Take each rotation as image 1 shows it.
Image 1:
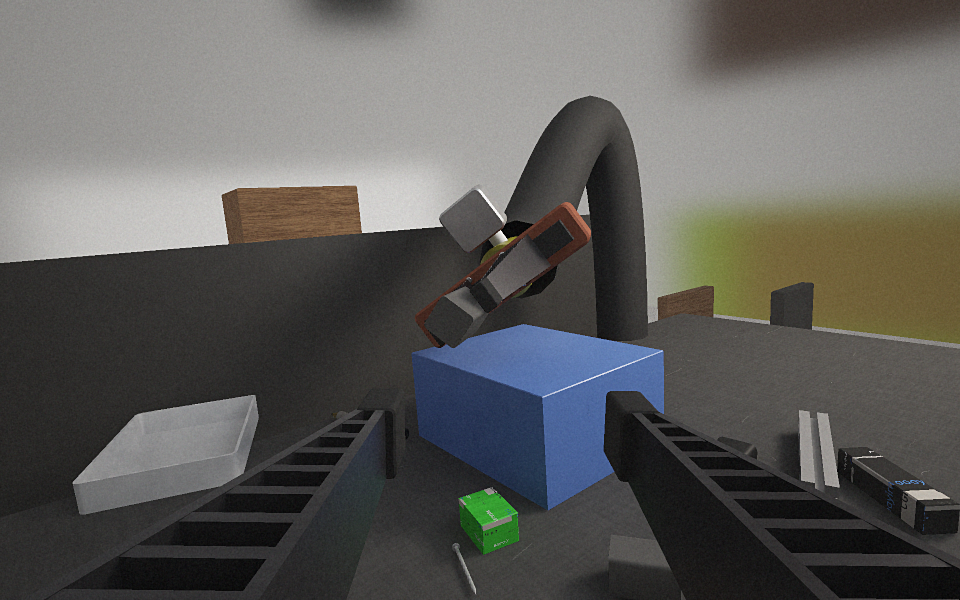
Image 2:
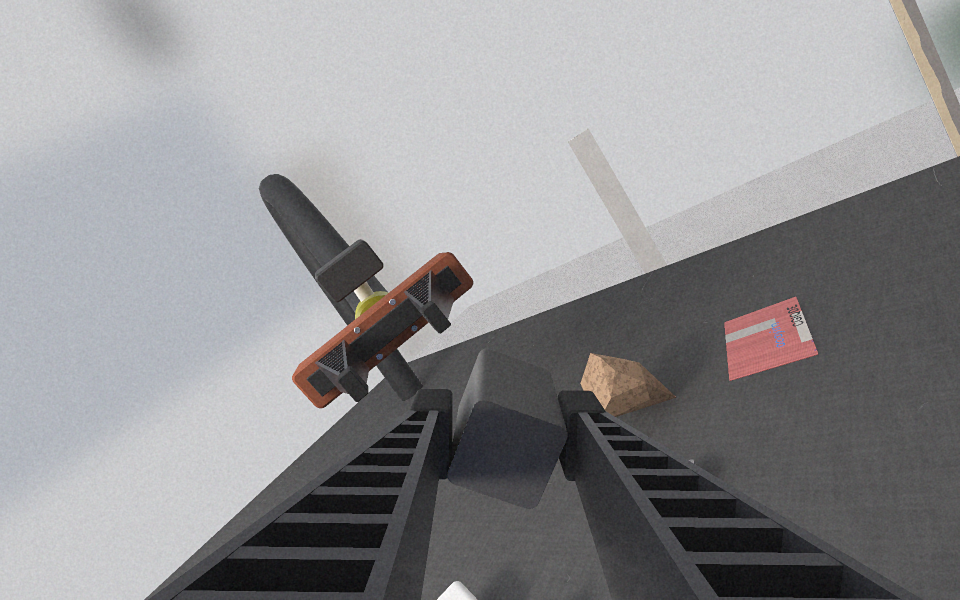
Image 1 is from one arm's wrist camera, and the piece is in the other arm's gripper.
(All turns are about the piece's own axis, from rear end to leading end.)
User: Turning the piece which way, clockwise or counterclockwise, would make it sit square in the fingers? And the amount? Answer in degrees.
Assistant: clockwise, 19 degrees

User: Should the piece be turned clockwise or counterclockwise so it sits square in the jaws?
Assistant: clockwise
